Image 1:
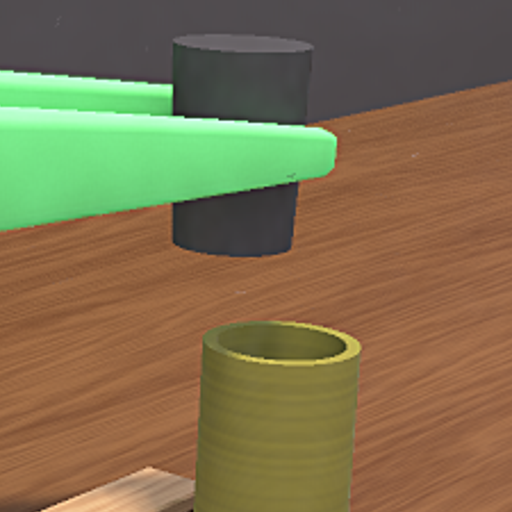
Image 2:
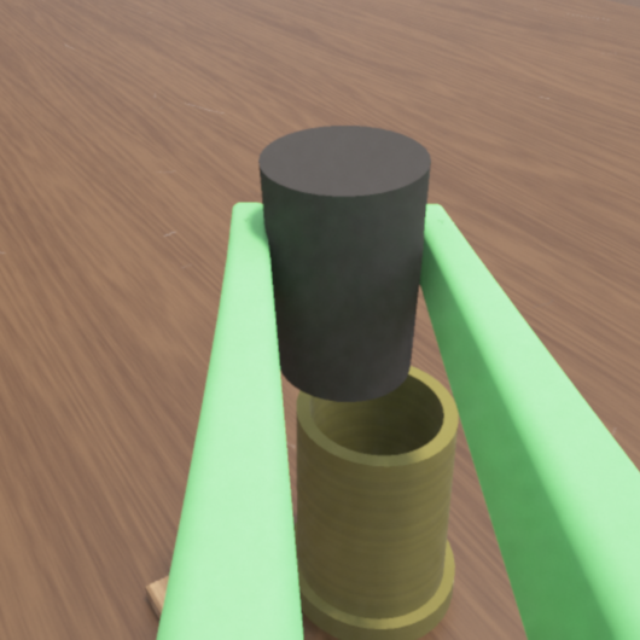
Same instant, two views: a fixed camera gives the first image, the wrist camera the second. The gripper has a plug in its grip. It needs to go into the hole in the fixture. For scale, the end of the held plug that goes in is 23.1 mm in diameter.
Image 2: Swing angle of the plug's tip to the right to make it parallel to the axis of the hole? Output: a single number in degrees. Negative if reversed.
-1

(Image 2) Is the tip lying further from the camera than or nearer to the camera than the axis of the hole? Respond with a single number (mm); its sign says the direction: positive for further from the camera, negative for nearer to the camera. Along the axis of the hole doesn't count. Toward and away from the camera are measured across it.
-8

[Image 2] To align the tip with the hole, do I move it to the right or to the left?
right
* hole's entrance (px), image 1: (281, 342)
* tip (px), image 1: (231, 243)
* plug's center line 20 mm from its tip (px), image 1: (238, 132)
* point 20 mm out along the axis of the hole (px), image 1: (288, 233)
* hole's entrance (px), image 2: (376, 408)
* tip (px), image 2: (343, 358)
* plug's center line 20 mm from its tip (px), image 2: (343, 251)
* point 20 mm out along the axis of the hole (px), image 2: (380, 314)
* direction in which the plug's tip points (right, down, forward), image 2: [0.06, 0.90, 0.43]
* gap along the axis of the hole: 17 mm
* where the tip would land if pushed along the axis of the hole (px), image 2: (341, 439)
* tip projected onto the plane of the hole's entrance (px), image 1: (226, 334)

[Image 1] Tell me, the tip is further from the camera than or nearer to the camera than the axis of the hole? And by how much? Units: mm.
further, 3 mm
